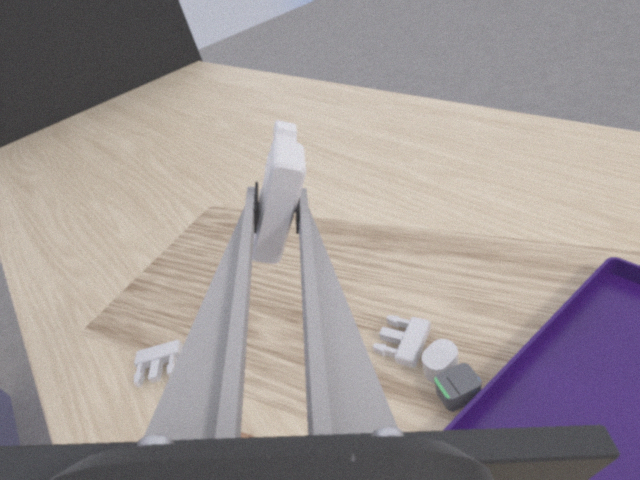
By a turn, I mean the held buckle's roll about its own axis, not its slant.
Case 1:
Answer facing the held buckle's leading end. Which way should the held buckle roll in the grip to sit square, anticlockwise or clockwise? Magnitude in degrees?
Clockwise, 11°
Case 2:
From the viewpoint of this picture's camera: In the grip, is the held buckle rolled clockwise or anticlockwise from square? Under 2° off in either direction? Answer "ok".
Clockwise
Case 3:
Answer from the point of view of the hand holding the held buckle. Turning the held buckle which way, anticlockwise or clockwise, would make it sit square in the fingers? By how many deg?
Anticlockwise, 11°
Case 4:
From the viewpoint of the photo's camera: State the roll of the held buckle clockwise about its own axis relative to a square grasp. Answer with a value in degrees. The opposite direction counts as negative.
11
